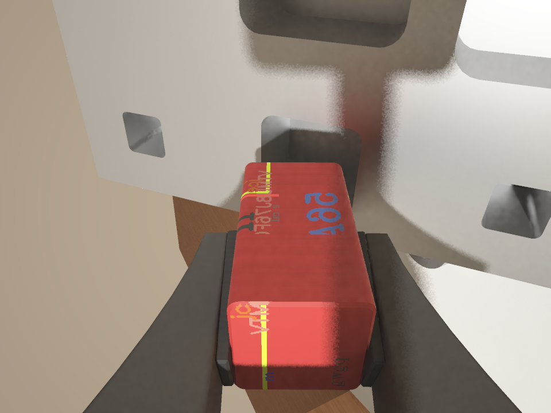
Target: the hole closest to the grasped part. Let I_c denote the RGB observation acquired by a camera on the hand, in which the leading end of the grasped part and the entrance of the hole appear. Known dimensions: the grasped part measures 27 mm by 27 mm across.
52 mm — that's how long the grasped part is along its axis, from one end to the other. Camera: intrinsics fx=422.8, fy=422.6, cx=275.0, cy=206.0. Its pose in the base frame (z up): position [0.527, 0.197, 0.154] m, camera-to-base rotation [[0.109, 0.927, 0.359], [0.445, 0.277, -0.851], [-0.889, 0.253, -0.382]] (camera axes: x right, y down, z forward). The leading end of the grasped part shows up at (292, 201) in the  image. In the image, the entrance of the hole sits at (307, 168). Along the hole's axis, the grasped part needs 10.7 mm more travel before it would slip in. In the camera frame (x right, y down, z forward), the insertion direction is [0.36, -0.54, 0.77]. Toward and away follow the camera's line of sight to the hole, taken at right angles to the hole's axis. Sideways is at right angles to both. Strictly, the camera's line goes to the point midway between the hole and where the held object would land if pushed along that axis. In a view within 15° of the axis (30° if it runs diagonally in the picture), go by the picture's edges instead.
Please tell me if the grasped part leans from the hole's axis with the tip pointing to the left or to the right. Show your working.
Tip at (292, 201)
50 mm back along its center line: (299, 344)
If it were straight, that would be at (212, 330)
The difference has a component of 79.7 px to the right
At about 5.0 px/mm, that's 79.7 / 5.0 = 15.9 mm
Its rear end leans asin(15.9 / 50) = 19° that way, so its tip points to the left
So: Left
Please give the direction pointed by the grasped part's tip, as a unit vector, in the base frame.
[-0.24, -0.85, -0.46]
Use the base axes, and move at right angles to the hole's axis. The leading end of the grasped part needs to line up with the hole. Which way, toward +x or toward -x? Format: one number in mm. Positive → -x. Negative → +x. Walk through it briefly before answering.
Move to the right ≈ -1.5 mm, along [0.58, 0.54, -0.61]
Move further from the camera ≈ -5.6 mm, along [0.80, -0.54, 0.27]
x: -1.5 × 0.58 + -5.6 × 0.8 = -5.4 mm
So: 5.4
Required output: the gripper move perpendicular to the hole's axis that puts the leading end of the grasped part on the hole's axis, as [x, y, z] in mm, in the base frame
[-5.3, 2.2, -0.6]
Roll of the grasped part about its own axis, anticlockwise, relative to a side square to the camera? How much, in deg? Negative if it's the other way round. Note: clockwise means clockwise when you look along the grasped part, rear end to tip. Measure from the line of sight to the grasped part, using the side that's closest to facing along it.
-4
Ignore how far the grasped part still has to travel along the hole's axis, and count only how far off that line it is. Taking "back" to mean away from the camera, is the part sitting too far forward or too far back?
too far back
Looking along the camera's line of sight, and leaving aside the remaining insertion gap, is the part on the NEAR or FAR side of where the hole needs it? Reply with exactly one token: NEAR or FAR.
FAR
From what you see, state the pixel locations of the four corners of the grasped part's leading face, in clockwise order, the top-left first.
(247, 163), (339, 163), (332, 235), (250, 235)
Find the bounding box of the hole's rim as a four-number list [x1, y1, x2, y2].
[261, 113, 363, 219]
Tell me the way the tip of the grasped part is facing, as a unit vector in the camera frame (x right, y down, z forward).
[0.01, -0.58, 0.82]
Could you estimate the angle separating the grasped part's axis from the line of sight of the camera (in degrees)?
34
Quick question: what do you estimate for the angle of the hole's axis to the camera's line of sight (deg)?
33
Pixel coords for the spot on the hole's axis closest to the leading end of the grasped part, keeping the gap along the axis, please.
(296, 185)
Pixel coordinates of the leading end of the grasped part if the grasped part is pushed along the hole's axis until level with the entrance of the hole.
(303, 183)
